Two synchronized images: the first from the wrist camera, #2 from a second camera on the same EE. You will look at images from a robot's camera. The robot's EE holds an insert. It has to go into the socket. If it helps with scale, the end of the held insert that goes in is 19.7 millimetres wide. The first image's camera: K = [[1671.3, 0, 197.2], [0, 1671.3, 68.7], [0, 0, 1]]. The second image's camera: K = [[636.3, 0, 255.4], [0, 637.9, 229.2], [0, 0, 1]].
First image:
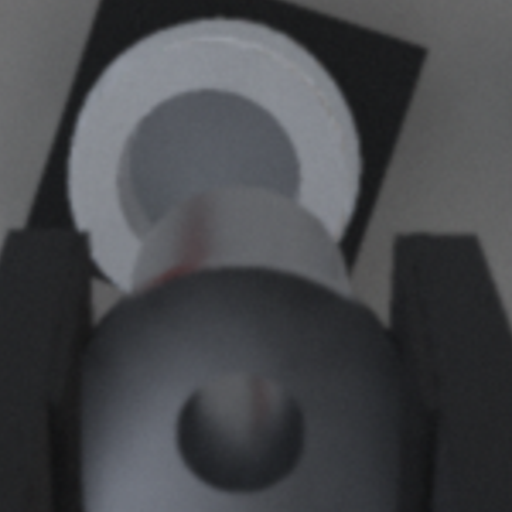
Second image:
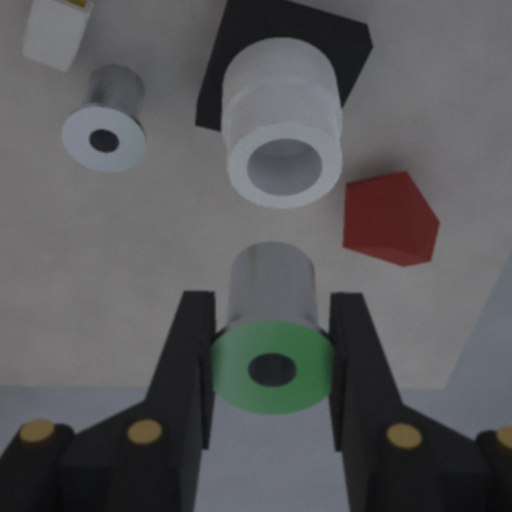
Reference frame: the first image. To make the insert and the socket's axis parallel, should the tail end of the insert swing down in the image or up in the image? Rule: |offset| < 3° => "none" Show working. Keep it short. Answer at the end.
Leading end at (239, 289)
20 mm back along its center line: (240, 382)
If it were straight, that would be at (232, 333)
The difference has a component of 50.5 px down in the image
At about 12.55 px/mm, that's 50.5 / 12.55 = 4.0 mm
Its tail end leans asin(4.0 / 20) = 12° that way, so its leading end points up in the image
Answer: Up
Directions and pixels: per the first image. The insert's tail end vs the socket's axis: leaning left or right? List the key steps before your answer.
Leading end at (239, 289)
20 mm back along its center line: (240, 382)
If it were straight, that would be at (232, 333)
The difference has a component of 7.2 px right
At about 12.65 px/mm, that's 7.2 / 12.65 = 0.6 mm
Its tail end leans asin(0.6 / 20) = 2° that way, so its leading end points left
Answer: Right
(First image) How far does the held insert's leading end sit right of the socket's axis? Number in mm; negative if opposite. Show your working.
Leading end at (239, 289), socket at (208, 181)
Gap along the axis ≈ 42.9 mm
Pushed straight in, it lands at (248, 225)
Its miss has a component of 40.1 px right
Scale that way ≈ 8.59 px/mm
Offset = 40.1 / 8.59 = 4.7 mm
Answer: 4.7
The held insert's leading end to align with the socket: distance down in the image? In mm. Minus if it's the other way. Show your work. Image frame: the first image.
Leading end at (239, 289), socket at (208, 181)
Gap along the axis ≈ 42.9 mm
Pushed straight in, it lands at (248, 225)
Its miss has a component of 44.1 px down in the image
Scale that way ≈ 8.55 px/mm
Offset = 44.1 / 8.55 = 5.2 mm
Answer: -5.2
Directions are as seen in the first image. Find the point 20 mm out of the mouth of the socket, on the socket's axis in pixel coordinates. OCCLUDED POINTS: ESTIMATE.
(200, 202)
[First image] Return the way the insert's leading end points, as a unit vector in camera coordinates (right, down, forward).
[0.02, -0.24, 0.97]
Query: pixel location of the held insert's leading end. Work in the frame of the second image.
(272, 275)
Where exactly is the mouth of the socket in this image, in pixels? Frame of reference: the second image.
(284, 168)
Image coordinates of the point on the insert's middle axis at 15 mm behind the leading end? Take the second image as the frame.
(272, 320)
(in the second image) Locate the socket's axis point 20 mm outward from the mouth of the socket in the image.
(287, 219)
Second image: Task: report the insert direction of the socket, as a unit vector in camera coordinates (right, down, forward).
[-0.01, -0.73, 0.68]
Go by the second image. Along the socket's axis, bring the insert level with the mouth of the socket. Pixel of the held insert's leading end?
(267, 154)
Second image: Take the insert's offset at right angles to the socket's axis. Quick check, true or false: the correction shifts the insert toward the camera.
False
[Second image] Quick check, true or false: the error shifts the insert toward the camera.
True
